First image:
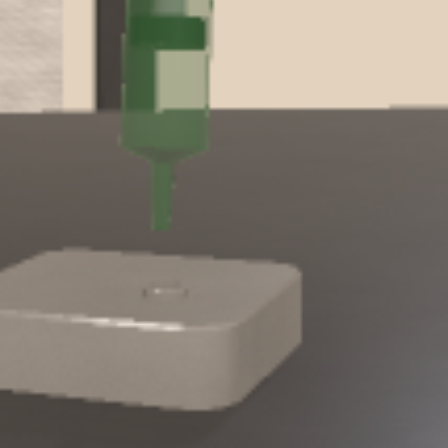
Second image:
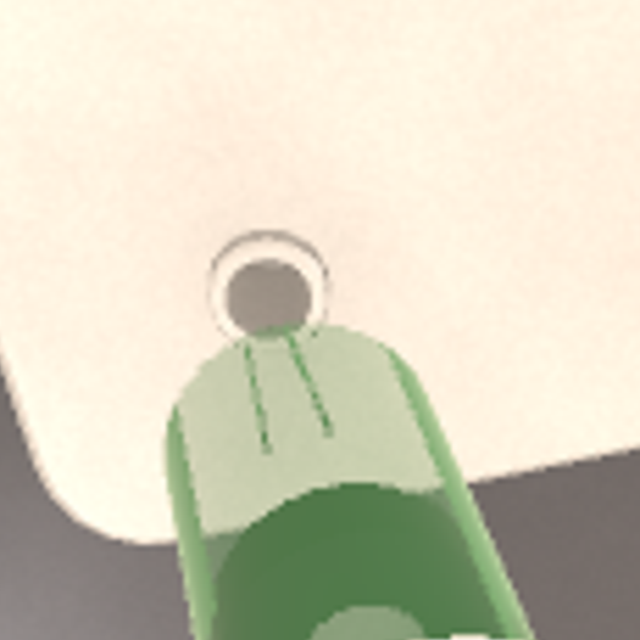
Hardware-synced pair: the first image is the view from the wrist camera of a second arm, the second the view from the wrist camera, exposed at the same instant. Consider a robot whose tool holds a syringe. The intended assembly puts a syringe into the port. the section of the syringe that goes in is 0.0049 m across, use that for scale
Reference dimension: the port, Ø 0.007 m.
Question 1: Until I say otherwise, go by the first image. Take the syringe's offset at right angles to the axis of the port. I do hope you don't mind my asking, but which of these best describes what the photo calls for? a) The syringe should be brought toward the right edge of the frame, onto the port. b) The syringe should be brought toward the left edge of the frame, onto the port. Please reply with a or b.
a
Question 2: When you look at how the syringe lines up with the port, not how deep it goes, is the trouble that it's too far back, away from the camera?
Yes
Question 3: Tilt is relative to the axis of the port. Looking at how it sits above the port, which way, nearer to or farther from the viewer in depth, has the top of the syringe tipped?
Away from the viewer
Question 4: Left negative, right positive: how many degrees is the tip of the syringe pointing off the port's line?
-2°
